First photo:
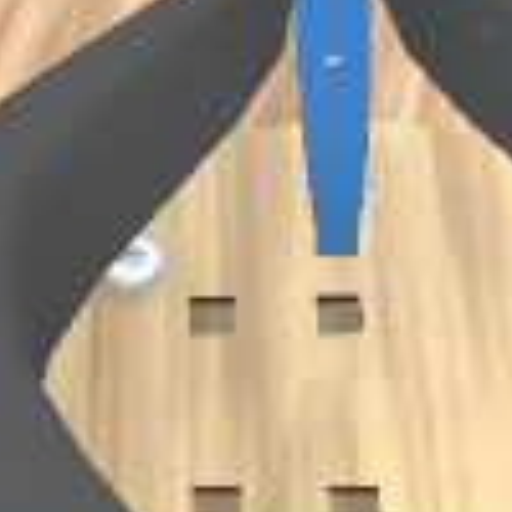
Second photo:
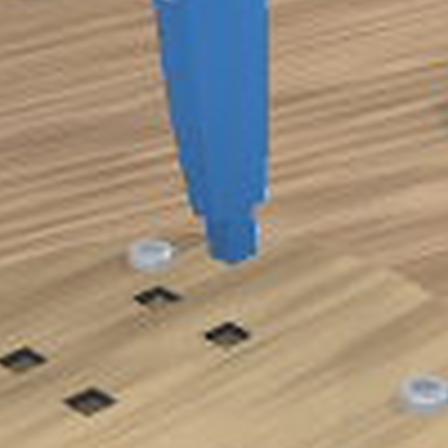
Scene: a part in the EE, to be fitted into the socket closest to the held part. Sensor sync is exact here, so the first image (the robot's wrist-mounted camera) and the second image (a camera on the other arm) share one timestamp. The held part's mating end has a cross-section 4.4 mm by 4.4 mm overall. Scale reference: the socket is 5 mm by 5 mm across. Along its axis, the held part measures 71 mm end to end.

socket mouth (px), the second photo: [226, 335]
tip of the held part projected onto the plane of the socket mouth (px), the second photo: [236, 327]
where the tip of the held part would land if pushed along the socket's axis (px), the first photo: [332, 296]
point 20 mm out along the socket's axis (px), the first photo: [346, 201]
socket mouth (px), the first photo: [339, 314]
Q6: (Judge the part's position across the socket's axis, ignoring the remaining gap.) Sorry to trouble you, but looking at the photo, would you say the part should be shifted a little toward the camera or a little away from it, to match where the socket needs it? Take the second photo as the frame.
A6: toward
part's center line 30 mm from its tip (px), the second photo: [213, 34]
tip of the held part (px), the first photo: [335, 241]
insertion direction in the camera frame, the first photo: [0.03, 0.74, 0.67]
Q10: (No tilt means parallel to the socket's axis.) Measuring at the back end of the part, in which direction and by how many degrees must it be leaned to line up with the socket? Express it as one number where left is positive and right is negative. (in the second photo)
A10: -2.0°
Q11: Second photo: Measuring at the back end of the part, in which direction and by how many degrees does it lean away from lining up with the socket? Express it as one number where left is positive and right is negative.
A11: +2.0°
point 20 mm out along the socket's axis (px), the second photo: [219, 193]
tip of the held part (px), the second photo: [232, 256]
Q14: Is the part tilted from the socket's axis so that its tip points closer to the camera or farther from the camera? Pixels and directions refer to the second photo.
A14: closer
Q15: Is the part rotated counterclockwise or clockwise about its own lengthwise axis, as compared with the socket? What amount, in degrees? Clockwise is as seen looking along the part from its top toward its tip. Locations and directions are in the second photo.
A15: Hard to tell from this view: probably between 13.0° clockwise and 18.0° counterclockwise. A closer look or another angle would help.
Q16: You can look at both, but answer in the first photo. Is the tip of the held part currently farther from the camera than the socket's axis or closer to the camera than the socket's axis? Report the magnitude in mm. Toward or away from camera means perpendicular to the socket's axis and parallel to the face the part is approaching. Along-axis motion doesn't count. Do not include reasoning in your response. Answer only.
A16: farther, 2.1 mm
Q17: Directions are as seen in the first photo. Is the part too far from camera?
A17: Yes
